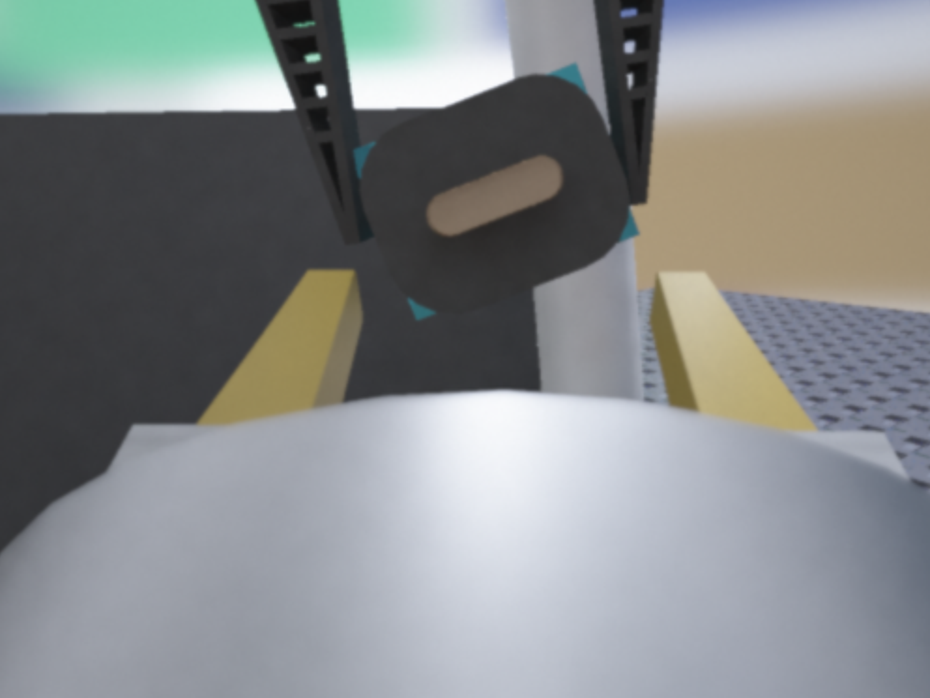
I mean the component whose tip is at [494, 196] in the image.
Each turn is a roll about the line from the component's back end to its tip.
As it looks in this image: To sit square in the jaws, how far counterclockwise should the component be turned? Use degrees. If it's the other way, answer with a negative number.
-13
